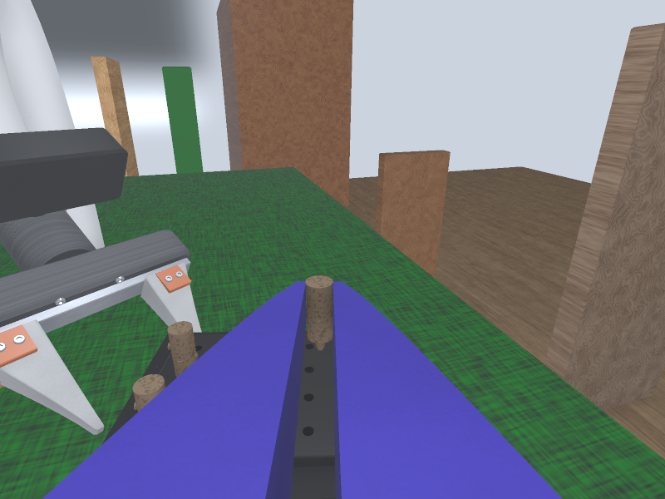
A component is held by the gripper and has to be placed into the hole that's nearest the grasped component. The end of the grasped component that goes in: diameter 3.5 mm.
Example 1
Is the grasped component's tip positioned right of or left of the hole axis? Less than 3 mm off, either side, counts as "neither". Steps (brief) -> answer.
Tip at (320, 349), hole at (308, 397)
Gap along the axis ≈ 22.7 mm
Pushed straight in, it lands at (320, 397)
Its miss has a component of 11.8 px right
Scale that way ≈ 2.55 px/mm
Offset = 11.8 / 2.55 = 4.6 mm
Final answer: right

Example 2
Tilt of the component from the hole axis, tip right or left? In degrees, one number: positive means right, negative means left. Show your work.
Tip at (320, 349)
20 mm back along its center line: (319, 301)
If it were straight, that would be at (320, 302)
The difference has a component of 0.7 px left
At about 2.84 px/mm, that's 0.7 / 2.84 = 0.2 mm
Its rear end leans asin(0.2 / 20) = 1° that way, so its tip points right
Final answer: 1

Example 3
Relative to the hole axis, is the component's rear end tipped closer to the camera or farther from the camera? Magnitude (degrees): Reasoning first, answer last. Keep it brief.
If it were straight, the component would be seen about 53° from end-on
It's seen about 54° from end-on
Its rear end leans 54 - 53 = 1° farther from the camera, so its tip points closer to the camera
Final answer: farther, 1 degree
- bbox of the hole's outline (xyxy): [303, 393, 313, 401]
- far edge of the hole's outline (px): (308, 393)
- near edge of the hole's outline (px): (308, 401)
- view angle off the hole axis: 47 degrees
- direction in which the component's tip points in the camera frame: [0.01, 0.93, 0.36]
